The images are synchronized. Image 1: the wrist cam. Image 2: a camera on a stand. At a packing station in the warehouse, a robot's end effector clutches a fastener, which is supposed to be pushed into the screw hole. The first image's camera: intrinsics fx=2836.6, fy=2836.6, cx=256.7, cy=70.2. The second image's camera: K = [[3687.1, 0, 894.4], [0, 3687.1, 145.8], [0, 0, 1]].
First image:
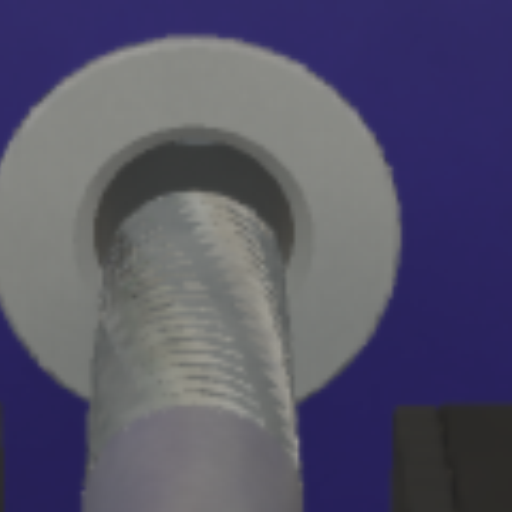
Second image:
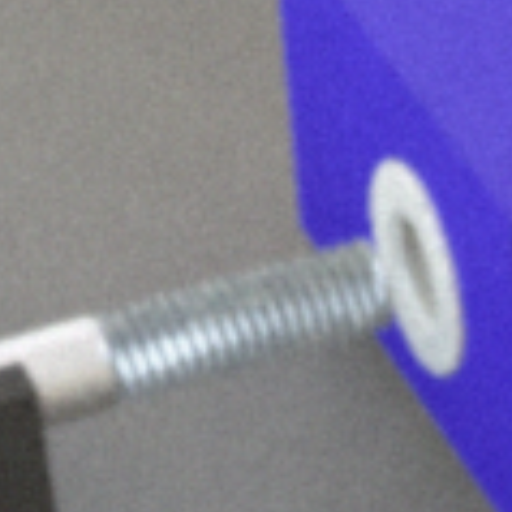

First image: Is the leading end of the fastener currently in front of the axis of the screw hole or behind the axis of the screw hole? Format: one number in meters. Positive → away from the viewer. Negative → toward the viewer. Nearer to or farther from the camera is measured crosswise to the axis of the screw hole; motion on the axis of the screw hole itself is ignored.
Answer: 0.0005
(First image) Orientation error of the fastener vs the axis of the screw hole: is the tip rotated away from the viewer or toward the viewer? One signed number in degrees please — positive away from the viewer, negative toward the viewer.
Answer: 0
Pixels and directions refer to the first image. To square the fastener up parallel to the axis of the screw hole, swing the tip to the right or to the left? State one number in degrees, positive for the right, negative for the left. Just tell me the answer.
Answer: 0
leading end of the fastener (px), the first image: [193, 273]
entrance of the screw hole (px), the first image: [193, 240]
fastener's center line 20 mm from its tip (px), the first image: [193, 393]
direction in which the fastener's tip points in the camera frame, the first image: [-0.02, -0.28, 0.96]
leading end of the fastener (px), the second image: [376, 283]
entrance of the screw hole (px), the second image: [412, 269]
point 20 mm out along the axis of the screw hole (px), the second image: [258, 313]
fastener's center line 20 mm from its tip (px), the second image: [222, 327]
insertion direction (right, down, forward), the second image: [0.88, -0.25, 0.40]
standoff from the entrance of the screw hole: 0.0047 m
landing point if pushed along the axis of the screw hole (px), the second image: [412, 273]
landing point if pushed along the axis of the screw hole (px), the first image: [193, 248]
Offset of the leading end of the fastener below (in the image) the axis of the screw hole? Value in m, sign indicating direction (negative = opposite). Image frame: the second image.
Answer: 0.0004
